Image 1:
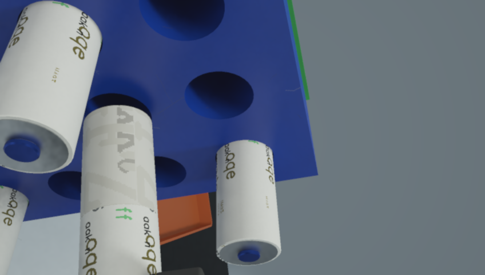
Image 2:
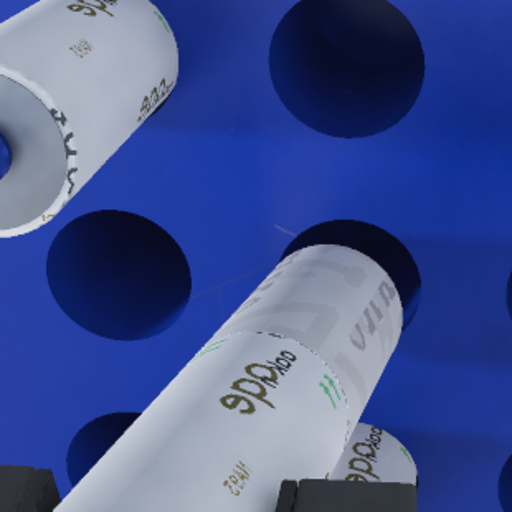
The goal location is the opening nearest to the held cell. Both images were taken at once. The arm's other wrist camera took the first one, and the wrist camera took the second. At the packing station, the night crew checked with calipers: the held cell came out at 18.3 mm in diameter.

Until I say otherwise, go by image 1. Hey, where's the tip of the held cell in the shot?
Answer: (118, 124)
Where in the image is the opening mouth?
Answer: (118, 116)
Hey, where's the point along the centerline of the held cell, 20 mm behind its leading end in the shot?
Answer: (119, 188)
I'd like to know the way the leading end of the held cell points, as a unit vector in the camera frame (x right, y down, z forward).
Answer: [-0.16, -0.83, 0.53]
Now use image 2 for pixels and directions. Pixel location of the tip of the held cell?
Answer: (332, 312)
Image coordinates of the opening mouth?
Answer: (348, 286)
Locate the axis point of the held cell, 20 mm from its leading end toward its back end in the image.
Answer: (286, 378)
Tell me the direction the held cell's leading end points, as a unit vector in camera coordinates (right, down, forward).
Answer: [0.12, -0.20, 0.97]
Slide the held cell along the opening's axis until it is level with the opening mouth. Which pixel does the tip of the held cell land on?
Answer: (337, 295)
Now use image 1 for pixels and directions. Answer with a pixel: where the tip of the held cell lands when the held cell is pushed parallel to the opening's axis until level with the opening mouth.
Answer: (120, 112)
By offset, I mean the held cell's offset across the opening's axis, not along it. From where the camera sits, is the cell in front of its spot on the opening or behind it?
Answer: in front
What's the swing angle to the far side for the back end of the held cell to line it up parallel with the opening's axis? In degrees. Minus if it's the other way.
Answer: -3
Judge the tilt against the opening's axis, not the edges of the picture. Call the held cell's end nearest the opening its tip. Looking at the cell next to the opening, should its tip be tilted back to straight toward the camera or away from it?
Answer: Its tip should be tilted back away from the camera.
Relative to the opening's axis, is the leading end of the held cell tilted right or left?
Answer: left
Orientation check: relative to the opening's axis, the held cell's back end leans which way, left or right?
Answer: right
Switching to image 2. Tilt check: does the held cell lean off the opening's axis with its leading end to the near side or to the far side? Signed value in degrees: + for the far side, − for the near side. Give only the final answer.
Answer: 5
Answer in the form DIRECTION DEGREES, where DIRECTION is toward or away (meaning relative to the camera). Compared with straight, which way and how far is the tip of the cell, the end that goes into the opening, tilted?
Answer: away 5
